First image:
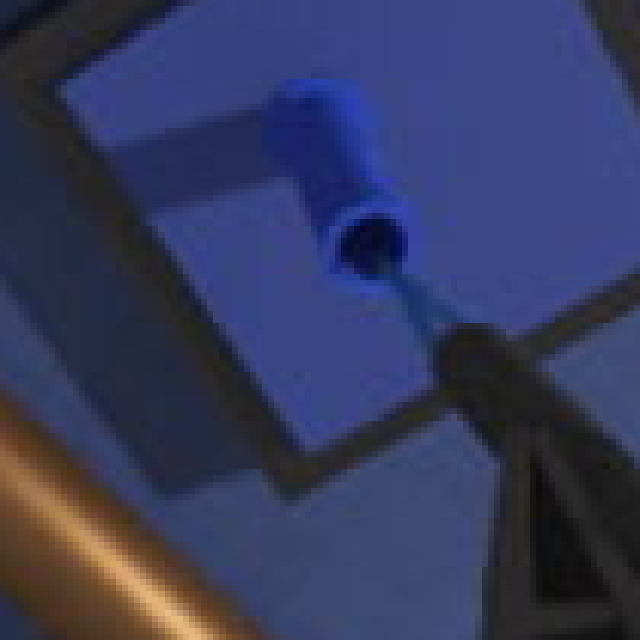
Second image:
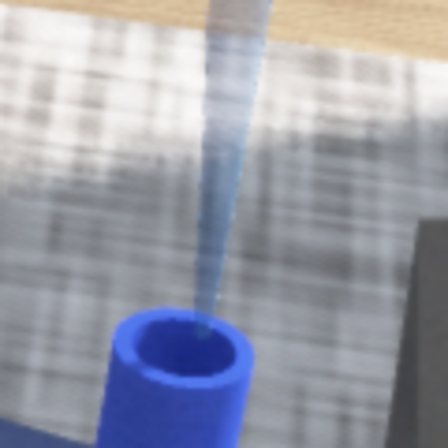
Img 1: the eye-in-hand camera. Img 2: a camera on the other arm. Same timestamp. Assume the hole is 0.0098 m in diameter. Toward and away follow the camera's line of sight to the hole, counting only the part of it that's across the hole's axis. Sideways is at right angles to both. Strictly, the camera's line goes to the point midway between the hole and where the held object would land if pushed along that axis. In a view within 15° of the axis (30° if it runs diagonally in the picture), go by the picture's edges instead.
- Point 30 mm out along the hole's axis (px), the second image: [236, 67]
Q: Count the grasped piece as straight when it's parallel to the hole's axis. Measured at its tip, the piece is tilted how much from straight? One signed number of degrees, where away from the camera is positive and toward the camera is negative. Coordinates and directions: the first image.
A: +8.8°
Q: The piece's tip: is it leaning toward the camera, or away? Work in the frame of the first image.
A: away
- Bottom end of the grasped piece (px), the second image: [201, 334]
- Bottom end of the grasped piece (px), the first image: [381, 263]
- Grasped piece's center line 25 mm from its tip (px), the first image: [419, 304]
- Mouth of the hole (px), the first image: [372, 248]
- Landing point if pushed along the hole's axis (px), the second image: [198, 354]
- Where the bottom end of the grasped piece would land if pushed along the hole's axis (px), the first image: [378, 257]
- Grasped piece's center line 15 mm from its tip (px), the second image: [219, 184]
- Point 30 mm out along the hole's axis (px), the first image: [413, 337]
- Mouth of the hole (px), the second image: [183, 347]
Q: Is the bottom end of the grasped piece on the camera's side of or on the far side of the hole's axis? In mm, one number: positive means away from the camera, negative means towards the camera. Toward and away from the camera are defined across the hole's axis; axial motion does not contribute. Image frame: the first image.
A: 2
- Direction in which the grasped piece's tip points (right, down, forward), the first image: [0.00, -0.33, 0.95]
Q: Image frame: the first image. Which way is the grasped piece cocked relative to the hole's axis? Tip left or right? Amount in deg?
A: 4.6 deg left
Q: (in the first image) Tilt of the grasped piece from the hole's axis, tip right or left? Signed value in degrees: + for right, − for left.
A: -4.6
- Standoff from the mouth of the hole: 2 mm
